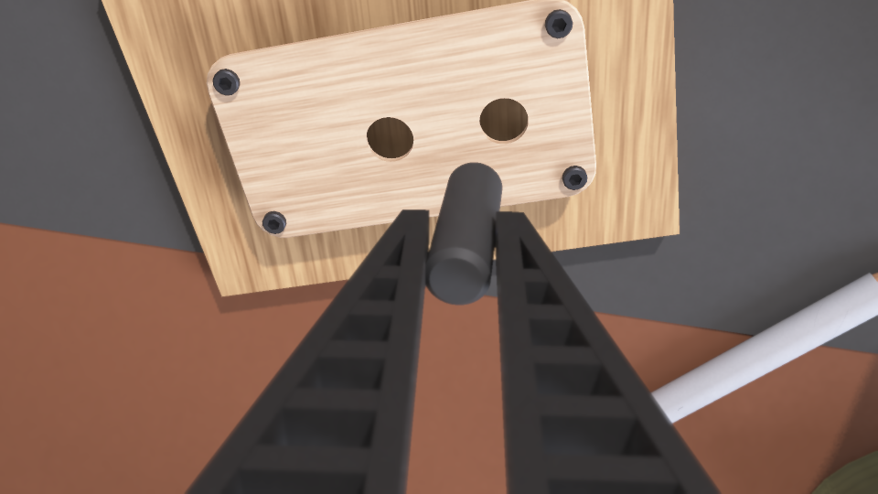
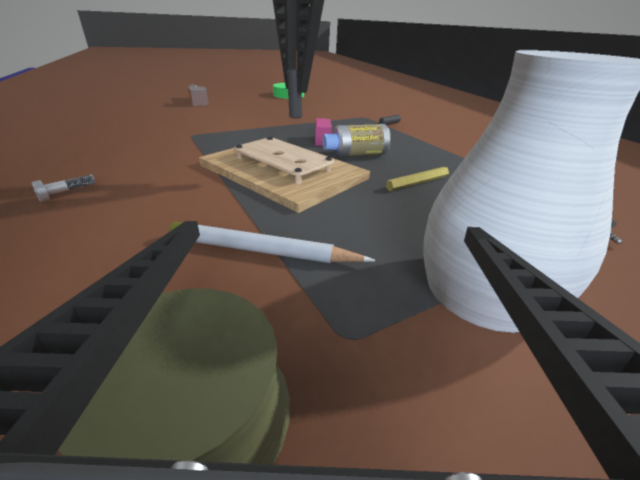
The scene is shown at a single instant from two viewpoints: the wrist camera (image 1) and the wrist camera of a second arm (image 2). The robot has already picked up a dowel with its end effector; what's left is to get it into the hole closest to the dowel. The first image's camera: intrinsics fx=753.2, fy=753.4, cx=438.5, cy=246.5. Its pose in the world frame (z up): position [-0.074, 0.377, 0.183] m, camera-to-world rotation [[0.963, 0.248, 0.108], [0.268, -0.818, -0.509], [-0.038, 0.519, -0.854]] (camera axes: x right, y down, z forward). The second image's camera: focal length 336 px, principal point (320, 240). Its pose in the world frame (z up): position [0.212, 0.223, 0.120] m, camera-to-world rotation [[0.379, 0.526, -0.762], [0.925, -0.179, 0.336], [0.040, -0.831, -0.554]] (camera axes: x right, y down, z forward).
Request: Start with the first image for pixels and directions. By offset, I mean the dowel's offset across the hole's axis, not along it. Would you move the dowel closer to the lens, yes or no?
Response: No

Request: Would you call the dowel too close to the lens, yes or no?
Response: Yes

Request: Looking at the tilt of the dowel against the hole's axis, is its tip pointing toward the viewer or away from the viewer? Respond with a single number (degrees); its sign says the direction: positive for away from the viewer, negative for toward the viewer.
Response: +1

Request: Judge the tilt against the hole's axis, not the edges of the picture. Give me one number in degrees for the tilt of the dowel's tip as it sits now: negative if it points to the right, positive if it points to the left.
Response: -5°

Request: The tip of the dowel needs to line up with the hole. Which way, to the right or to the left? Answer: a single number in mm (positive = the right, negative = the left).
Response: +7

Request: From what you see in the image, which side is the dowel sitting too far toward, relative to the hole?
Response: The left

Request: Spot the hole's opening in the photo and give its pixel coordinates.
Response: (503, 121)

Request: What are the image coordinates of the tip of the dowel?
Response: (475, 185)

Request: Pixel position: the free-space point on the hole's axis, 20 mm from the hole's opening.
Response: (507, 157)

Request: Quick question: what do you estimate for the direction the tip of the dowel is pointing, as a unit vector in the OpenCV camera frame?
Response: [0.13, -0.50, 0.86]

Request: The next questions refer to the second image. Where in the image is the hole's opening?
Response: (299, 160)

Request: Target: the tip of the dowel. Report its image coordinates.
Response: (295, 117)

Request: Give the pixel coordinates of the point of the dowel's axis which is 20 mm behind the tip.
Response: (294, 90)

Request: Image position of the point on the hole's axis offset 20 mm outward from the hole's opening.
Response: (300, 137)

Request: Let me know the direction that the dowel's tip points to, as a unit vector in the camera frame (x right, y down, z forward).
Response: [0.00, 0.88, 0.48]

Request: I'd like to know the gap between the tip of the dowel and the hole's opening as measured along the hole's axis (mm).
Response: 34

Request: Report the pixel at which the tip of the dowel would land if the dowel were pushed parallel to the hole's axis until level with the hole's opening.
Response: (295, 158)

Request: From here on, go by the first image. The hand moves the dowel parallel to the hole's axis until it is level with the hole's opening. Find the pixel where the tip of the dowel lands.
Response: (474, 119)

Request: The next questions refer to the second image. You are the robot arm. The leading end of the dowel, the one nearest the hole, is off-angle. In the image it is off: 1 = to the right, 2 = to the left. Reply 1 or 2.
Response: 1

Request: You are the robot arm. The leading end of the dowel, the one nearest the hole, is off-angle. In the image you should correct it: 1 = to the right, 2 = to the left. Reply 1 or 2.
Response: 2
